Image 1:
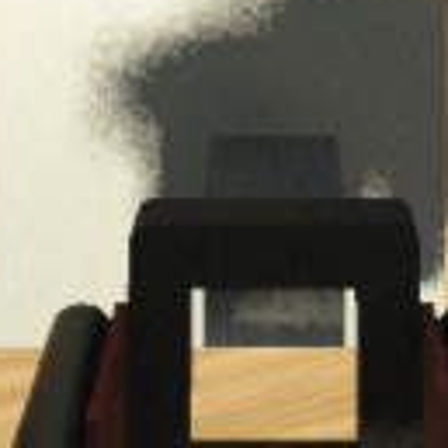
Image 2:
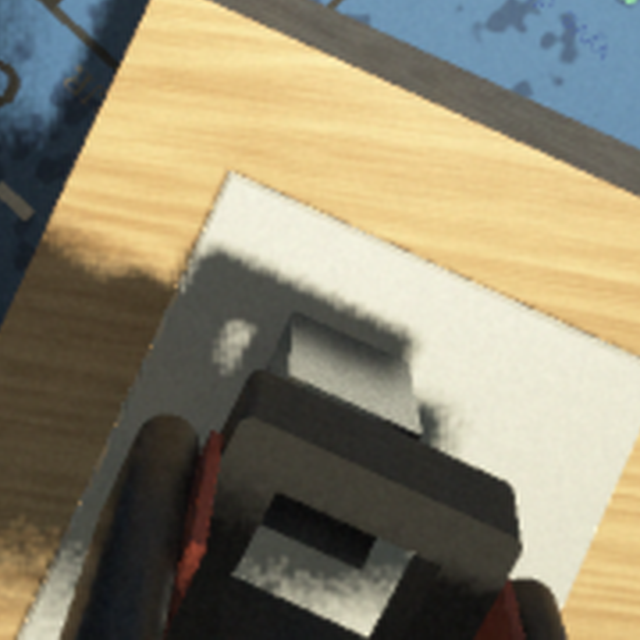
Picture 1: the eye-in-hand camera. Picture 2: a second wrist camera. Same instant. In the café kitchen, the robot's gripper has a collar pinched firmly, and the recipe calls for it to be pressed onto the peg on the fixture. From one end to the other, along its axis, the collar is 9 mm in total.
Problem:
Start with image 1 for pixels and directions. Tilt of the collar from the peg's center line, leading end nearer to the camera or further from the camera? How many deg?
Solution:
Further, 11 degrees

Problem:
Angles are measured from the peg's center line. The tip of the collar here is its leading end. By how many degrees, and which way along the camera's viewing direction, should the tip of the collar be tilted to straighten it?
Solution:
11° toward the camera

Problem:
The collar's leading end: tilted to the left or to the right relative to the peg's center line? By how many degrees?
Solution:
0 degrees

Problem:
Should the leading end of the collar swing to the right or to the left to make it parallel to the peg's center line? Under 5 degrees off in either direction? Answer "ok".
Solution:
ok

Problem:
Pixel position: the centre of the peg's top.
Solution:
(274, 278)

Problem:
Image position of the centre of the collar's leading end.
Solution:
(274, 347)

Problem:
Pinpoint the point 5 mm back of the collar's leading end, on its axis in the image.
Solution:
(274, 368)

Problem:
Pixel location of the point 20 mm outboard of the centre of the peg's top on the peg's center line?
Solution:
(273, 383)

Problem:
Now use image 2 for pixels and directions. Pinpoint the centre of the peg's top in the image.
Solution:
(325, 472)

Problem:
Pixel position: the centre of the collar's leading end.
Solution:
(326, 538)

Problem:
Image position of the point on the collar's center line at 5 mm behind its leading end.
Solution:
(324, 571)

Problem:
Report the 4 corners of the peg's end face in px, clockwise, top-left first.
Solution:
(289, 374), (422, 435), (362, 571), (228, 510)

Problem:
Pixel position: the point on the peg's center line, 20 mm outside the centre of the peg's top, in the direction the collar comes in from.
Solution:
(327, 572)

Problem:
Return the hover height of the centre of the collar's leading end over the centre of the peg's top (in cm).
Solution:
1.38 cm

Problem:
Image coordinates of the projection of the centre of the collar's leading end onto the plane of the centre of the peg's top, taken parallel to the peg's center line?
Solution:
(325, 472)

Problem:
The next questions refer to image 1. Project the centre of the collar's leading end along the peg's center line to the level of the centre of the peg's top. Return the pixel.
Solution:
(274, 278)

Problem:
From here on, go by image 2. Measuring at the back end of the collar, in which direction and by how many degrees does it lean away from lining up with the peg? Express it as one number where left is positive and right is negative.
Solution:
+5°

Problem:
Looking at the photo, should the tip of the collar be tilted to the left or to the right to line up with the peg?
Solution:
To the left.

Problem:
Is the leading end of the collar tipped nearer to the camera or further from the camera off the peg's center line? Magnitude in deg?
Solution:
Nearer, 10 degrees

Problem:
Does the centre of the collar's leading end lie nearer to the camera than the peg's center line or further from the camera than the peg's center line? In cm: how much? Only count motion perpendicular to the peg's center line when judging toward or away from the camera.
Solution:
0.00 cm
